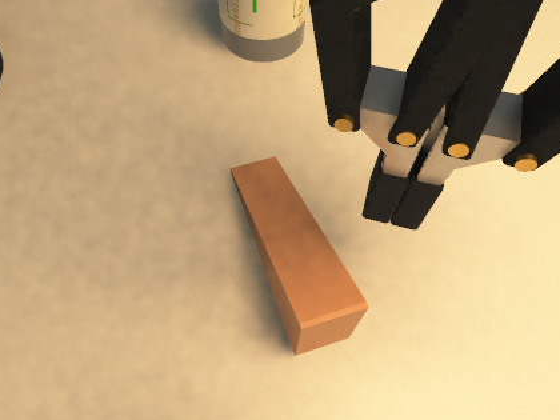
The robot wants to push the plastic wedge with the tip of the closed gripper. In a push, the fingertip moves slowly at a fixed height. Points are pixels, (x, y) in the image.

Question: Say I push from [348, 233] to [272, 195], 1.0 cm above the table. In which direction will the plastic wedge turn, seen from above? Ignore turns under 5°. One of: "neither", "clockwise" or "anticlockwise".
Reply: anticlockwise
